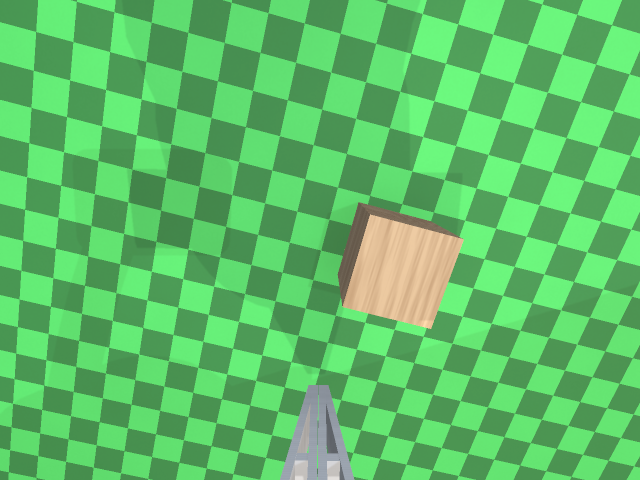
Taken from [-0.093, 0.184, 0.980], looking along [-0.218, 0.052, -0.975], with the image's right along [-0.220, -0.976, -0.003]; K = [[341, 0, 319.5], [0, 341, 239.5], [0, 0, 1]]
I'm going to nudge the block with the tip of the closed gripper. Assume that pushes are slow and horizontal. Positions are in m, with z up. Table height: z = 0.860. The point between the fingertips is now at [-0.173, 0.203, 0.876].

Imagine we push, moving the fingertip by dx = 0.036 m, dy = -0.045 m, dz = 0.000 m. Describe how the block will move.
It slides, and turns counterclockwise by about 45° (seen from above).
